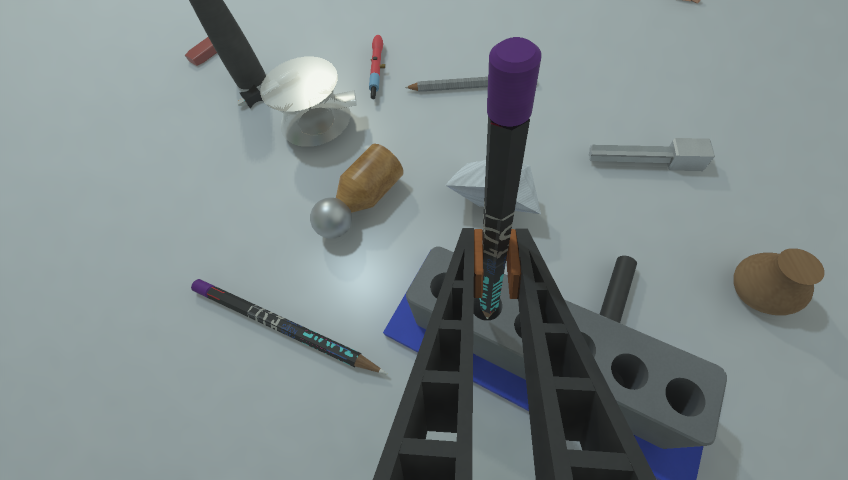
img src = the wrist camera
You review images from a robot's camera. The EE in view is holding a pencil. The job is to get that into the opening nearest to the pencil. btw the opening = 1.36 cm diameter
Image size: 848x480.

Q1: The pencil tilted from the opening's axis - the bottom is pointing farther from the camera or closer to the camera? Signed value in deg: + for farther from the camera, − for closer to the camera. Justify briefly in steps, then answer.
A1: If it were straight, the pencil would be seen about 18° from end-on
It's seen about 18° from end-on
Its rear end leans 18 - 18 = 0°
Final answer: 0

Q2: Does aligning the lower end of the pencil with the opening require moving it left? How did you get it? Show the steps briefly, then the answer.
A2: Bottom at [487, 317], opening at [486, 305]
Gap along the axis ≈ 2.6 mm
Pushed straight in, it lands at [487, 319]
Its miss has a component of 2.0 px right
Scale that way ≈ 2.37 px/mm
Offset = 2.0 / 2.37 = 0.8 mm
Final answer: yes

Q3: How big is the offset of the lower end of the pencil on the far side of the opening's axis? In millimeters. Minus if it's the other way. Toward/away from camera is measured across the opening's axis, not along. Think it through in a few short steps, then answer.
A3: Bottom at [487, 317], opening at [486, 305]
Gap along the axis ≈ 2.6 mm
Pushed straight in, it lands at [487, 319]
Its miss has a component of 14.3 px closer to the camera
Scale that way ≈ 2.24 px/mm
Offset = 14.3 / 2.24 = 6.4 mm
Final answer: -6.4

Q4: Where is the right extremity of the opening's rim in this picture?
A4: [502, 307]

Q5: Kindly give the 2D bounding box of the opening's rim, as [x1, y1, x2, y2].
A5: [470, 290, 502, 320]

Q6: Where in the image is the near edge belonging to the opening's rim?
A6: [484, 320]

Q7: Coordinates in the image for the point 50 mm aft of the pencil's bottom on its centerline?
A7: [492, 268]

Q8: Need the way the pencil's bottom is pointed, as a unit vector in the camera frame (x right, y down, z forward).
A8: [0.10, 0.48, 0.87]

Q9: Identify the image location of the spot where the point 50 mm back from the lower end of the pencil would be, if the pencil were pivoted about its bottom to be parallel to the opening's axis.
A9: [492, 268]
